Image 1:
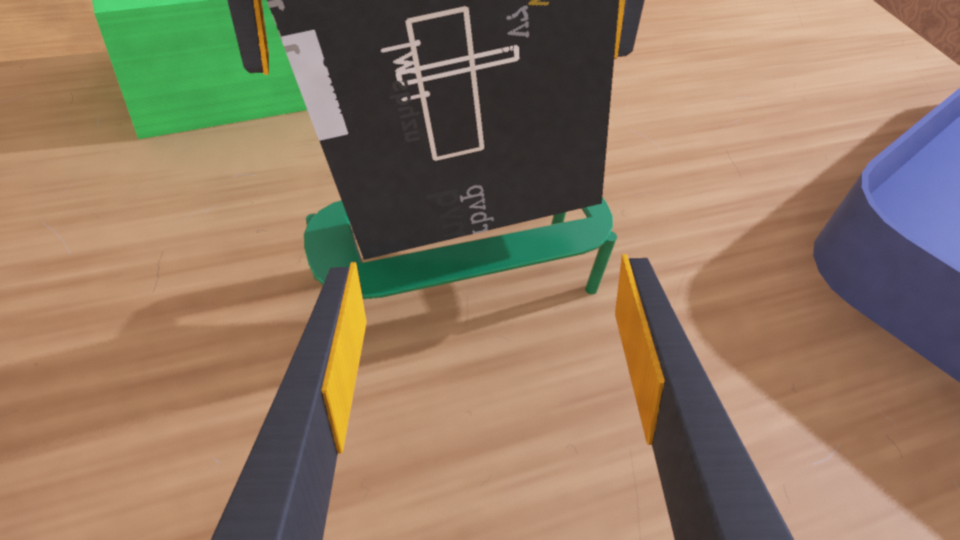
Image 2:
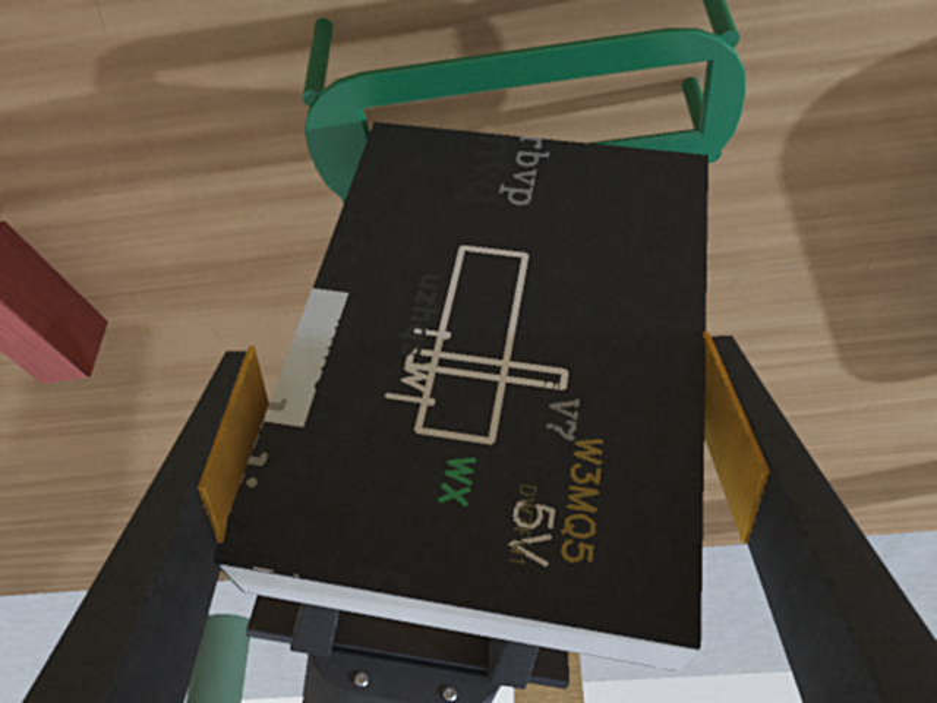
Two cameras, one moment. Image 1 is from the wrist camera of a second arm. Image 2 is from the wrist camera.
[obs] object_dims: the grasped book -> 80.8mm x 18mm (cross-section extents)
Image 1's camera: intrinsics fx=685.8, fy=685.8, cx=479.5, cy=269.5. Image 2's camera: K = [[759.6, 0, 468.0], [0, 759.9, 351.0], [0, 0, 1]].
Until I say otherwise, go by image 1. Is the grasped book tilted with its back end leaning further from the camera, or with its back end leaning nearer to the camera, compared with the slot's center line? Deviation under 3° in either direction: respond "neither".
Nearer

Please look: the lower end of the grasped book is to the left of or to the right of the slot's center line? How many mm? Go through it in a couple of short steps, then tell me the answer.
Leading end at (478, 212), slot at (471, 216)
Gap along the axis ≈ 8.4 mm
Pushed straight in, it lands at (475, 229)
Its miss has a component of 5.8 px to the right
Scale that way ≈ 2.86 px/mm
Offset = 5.8 / 2.86 = 2.0 mm
=> Right, 2.0 mm

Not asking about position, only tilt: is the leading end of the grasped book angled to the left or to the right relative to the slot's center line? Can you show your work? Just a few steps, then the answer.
Leading end at (478, 212)
50 mm back along its center line: (462, 95)
If it were straight, that would be at (495, 86)
The difference has a component of 31.9 px to the left
At about 3.57 px/mm, that's 31.9 / 3.57 = 8.9 mm
Its back end leans asin(8.9 / 50) = 10° that way, so its leading end points to the right
=> Right

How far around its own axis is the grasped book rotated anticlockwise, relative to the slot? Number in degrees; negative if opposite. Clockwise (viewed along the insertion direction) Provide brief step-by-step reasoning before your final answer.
Across its leading end, its midline runs from (360, 239) to (593, 185)
Matched to the slot, that would run from (363, 250) to (587, 175)
So it's rolled about 7° clockwise
=> -7

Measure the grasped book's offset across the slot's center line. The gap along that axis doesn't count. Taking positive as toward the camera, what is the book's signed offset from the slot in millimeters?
+6.1 mm
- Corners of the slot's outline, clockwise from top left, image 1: (348, 217), (565, 178), (588, 215), (362, 260)
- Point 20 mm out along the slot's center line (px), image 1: (477, 173)
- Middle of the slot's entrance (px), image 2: (534, 122)
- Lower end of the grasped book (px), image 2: (535, 165)
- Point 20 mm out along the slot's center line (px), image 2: (540, 177)
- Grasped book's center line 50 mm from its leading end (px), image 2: (504, 326)
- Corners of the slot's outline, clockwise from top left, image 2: (361, 111), (708, 63), (700, 133), (381, 173)
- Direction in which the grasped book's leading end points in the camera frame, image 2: [0.18, -0.83, 0.54]
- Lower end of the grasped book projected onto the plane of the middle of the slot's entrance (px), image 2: (533, 142)

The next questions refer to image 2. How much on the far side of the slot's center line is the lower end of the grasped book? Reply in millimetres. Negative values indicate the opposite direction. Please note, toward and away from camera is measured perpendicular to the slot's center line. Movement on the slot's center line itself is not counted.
6.4

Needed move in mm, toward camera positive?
6.4 mm
